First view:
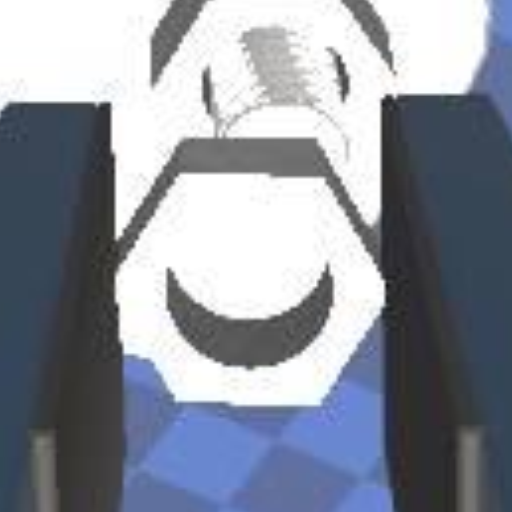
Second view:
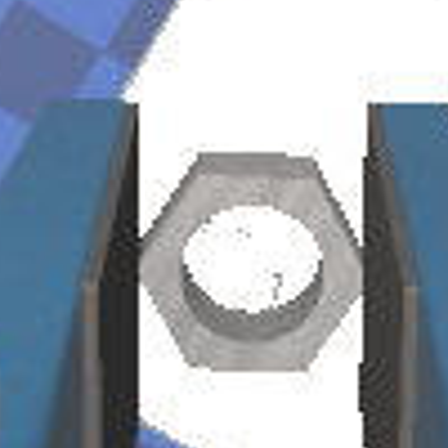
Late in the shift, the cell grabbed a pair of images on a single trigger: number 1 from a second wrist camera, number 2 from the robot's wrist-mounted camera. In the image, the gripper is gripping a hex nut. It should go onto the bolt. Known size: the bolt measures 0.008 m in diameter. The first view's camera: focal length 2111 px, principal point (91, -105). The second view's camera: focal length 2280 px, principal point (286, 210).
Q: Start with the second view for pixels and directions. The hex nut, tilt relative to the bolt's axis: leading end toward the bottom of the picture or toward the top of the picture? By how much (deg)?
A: up, 17°
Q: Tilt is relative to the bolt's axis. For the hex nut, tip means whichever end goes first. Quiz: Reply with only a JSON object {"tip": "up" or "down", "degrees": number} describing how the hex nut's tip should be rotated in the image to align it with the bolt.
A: {"tip": "down", "degrees": 17}
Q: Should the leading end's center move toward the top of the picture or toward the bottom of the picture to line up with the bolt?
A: down
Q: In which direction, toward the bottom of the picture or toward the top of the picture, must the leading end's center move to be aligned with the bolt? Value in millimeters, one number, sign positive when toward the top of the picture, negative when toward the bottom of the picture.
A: -2.5
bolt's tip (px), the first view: (282, 157)
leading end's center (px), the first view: (247, 243)
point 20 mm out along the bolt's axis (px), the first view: (308, 397)
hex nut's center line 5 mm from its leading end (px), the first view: (248, 277)
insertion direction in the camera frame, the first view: [0.02, -0.48, 0.88]
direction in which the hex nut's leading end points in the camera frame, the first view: [0.06, -0.20, 0.98]
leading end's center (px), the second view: (252, 245)
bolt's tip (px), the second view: (221, 282)
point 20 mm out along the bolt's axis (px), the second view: (205, 285)
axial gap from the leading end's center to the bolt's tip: 4.6 mm
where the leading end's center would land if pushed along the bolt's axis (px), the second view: (254, 246)
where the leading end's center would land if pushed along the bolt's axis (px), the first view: (243, 194)
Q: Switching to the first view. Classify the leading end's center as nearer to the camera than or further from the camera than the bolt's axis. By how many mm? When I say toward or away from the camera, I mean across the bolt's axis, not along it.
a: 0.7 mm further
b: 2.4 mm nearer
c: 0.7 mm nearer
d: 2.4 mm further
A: d
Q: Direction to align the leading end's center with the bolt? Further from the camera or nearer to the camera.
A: nearer
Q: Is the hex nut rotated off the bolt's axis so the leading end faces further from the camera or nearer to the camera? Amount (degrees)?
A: further, 17°
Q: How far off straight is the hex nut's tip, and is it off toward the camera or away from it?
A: 17°, away from the camera
